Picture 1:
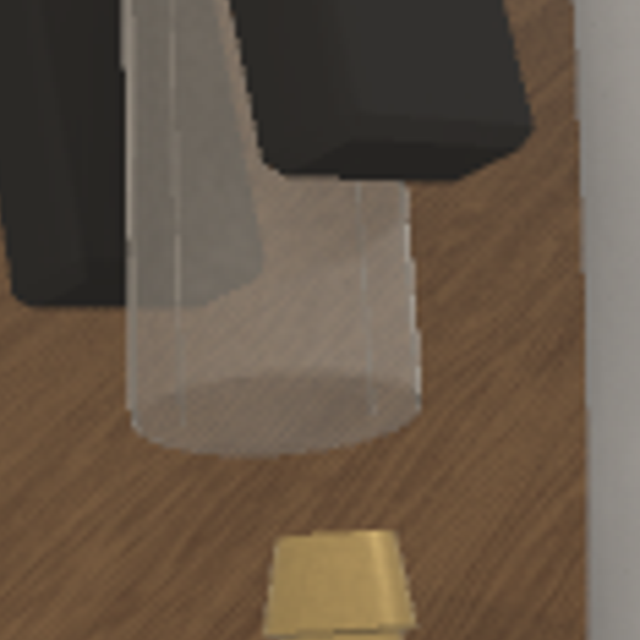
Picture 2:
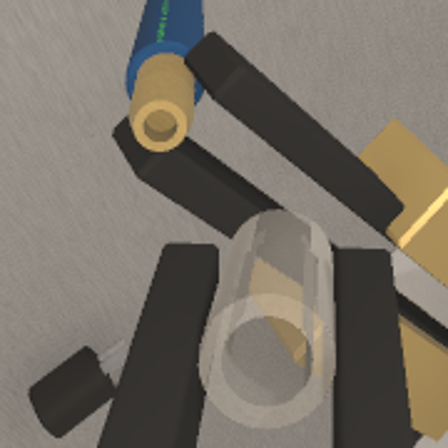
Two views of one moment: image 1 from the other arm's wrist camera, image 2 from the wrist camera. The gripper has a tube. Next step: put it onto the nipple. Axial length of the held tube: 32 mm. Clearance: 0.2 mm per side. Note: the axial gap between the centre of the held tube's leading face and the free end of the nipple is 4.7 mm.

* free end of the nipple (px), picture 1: (335, 536)
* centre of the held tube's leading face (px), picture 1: (277, 417)
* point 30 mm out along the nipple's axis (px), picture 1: (315, 82)
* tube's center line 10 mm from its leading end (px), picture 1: (269, 238)
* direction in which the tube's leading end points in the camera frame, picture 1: [0.09, 0.91, -0.42]
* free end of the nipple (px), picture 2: (160, 126)
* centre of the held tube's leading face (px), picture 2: (280, 261)
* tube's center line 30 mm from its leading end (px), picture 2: (268, 354)
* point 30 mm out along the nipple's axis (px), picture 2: (150, 208)
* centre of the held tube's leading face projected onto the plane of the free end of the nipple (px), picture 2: (277, 246)
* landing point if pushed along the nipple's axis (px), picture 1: (281, 508)
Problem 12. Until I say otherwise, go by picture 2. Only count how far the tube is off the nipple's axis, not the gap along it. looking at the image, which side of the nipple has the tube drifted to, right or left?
right
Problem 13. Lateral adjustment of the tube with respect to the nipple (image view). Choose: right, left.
Left
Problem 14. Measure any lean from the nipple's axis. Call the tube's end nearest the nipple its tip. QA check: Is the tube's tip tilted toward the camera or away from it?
The tip is tilted 7° away from the camera.
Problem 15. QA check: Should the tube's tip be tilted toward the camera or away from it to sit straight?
The tip should be tilted 7° toward the camera.
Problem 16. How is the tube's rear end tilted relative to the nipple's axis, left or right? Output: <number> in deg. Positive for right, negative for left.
-7
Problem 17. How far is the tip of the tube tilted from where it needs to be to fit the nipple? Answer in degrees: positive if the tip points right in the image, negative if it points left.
+7°
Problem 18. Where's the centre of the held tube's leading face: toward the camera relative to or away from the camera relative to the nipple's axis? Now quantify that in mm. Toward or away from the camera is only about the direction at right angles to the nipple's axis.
away, 20.2 mm
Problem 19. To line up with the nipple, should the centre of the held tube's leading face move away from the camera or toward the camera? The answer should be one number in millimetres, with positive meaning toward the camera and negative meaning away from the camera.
20.2
